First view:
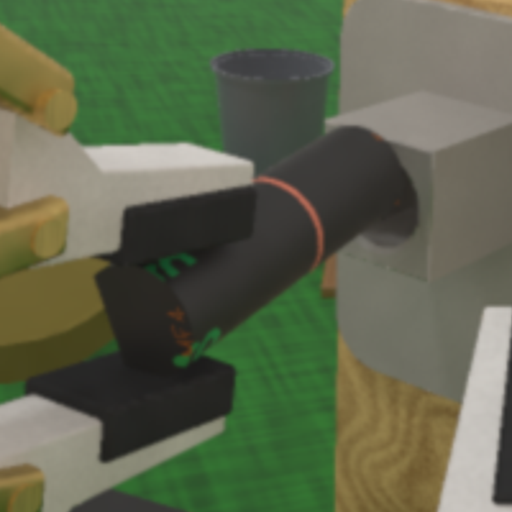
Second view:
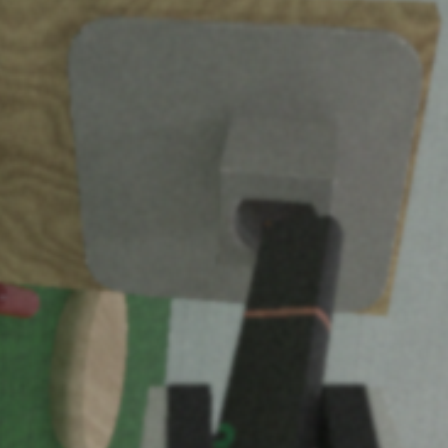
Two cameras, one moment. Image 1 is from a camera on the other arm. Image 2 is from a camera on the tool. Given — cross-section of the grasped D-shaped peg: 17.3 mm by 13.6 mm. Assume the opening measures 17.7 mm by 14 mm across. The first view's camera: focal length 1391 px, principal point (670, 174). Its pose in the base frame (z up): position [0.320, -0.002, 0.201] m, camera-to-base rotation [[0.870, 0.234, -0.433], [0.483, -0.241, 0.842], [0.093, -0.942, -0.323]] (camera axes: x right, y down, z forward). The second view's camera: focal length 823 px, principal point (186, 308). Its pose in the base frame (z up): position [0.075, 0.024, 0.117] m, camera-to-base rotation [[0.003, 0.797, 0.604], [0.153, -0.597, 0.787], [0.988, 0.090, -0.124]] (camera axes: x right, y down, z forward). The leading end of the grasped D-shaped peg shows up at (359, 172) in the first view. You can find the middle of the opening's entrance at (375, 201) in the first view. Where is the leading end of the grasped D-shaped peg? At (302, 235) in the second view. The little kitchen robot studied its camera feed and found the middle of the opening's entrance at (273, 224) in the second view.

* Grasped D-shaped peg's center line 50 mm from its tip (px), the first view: (179, 294)
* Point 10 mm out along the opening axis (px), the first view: (337, 216)
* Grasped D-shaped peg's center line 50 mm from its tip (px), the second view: (266, 430)
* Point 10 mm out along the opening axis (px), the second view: (270, 249)
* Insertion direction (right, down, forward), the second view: [0.15, -0.60, 0.79]
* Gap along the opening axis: 4.2 mm
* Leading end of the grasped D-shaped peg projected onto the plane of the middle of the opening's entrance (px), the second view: (303, 225)
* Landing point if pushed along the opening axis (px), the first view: (375, 166)

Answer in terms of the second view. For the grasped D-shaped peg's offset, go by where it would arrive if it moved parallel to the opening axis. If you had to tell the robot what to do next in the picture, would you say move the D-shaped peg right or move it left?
I'd say move it left.

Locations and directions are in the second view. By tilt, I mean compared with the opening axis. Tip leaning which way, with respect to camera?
Toward the camera.

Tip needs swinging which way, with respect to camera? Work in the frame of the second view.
Away from the camera.

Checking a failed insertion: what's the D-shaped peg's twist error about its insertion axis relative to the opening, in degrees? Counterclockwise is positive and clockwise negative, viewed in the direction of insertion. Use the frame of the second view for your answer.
16°

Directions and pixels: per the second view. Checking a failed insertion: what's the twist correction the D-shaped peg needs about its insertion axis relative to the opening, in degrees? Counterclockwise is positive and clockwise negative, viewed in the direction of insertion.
-16°

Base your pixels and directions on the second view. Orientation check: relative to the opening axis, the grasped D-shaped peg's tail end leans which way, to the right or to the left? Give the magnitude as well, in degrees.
Left, 4°

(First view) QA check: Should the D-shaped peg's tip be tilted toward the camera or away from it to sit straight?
The tip should be tilted 8° toward the camera.

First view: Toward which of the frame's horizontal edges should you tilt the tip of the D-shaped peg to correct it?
Toward the bottom edge

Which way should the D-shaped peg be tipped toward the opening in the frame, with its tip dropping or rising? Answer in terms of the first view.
dropping
